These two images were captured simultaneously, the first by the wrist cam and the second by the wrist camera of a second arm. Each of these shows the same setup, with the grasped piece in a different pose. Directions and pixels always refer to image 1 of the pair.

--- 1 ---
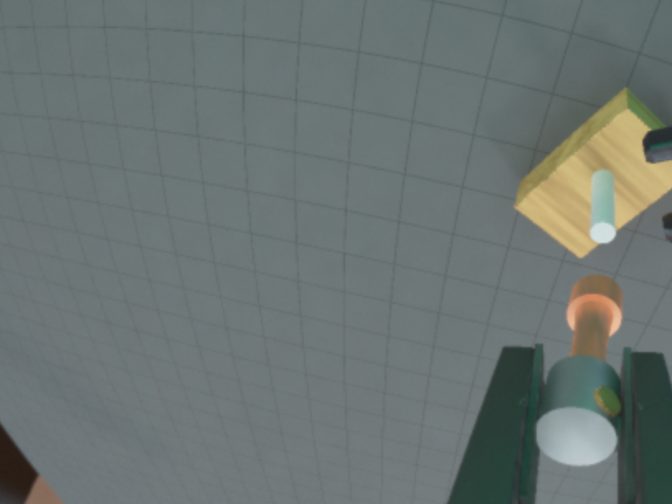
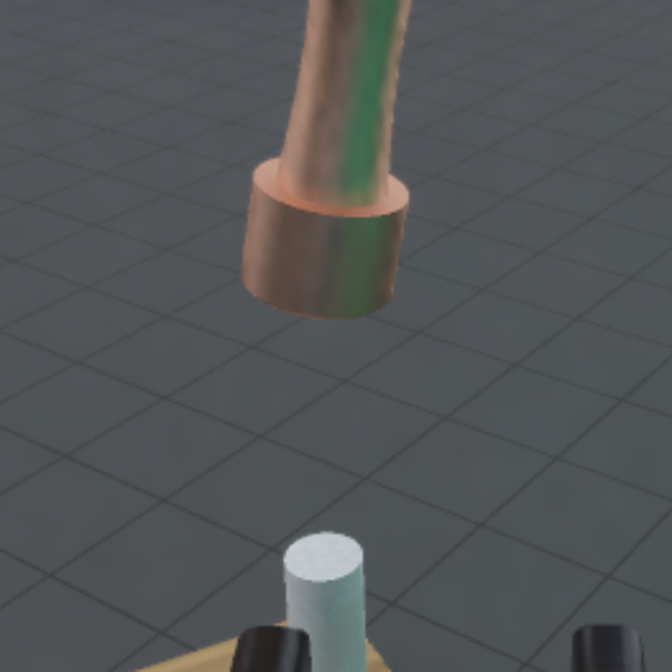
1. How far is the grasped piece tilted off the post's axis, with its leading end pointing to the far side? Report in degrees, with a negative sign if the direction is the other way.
9

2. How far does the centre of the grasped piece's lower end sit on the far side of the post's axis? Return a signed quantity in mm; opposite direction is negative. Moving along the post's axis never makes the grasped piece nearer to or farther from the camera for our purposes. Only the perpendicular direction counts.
0

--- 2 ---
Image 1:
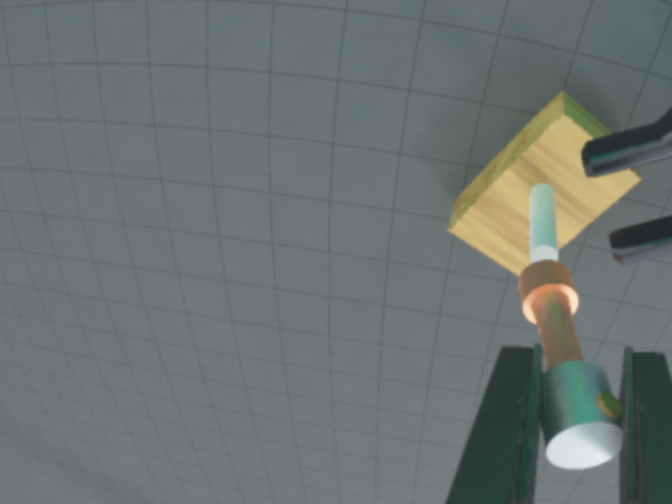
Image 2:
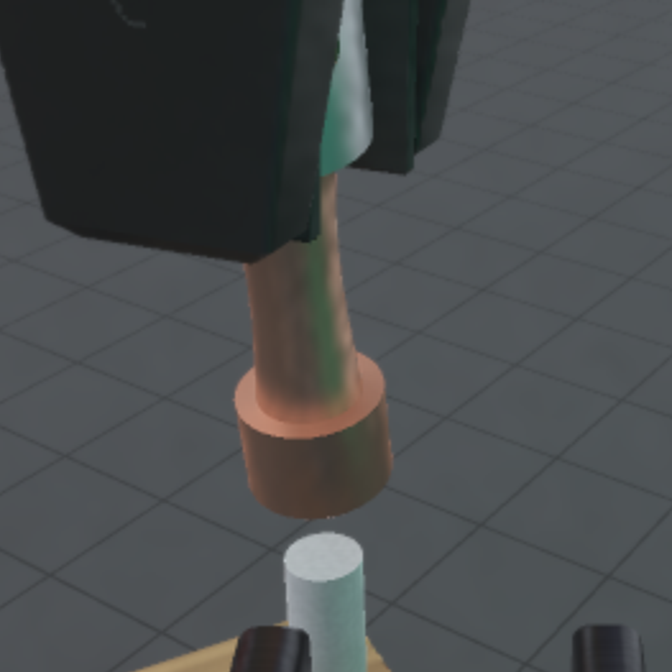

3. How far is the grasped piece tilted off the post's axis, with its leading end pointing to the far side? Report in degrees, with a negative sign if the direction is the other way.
0

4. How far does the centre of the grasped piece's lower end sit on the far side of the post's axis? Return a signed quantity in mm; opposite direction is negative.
0

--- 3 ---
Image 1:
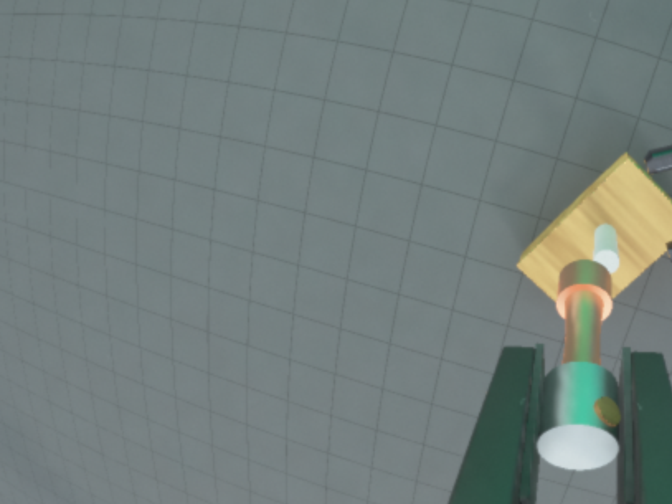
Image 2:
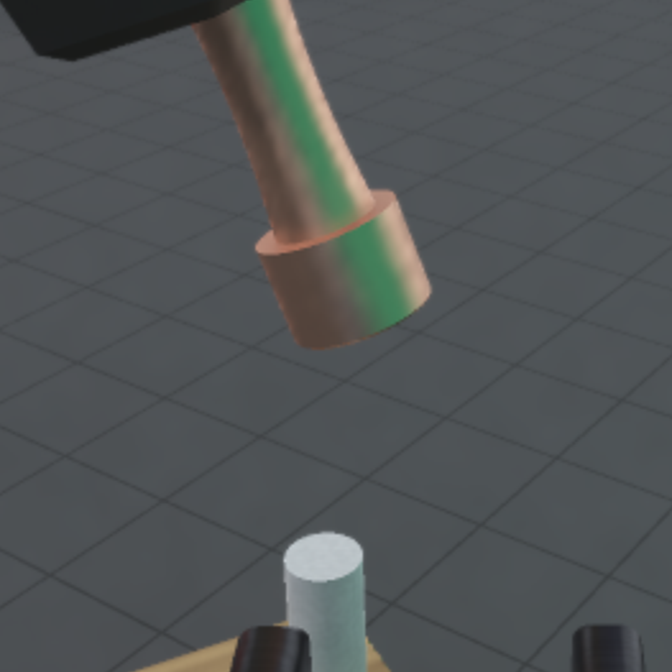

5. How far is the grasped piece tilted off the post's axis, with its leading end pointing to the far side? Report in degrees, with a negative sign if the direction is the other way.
-21

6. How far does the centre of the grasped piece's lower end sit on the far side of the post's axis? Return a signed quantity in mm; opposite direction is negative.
-3
